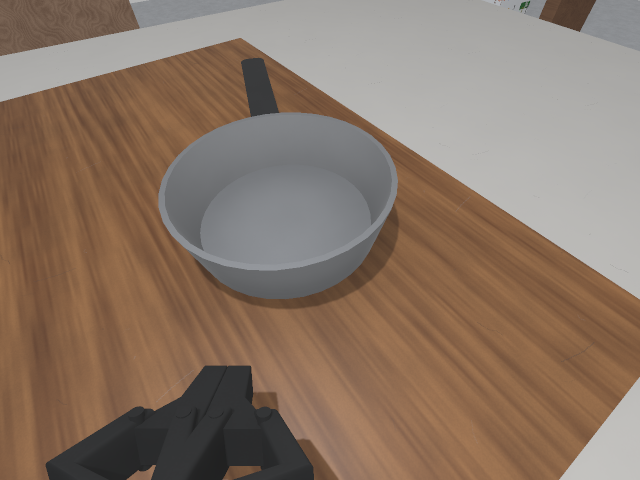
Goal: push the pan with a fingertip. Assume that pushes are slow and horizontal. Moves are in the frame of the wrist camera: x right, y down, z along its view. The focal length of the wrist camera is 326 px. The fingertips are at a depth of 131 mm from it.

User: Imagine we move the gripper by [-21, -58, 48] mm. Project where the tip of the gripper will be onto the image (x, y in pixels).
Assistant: [215, 237]

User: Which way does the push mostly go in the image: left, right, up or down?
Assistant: up

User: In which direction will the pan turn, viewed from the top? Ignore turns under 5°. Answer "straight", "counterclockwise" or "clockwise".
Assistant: clockwise
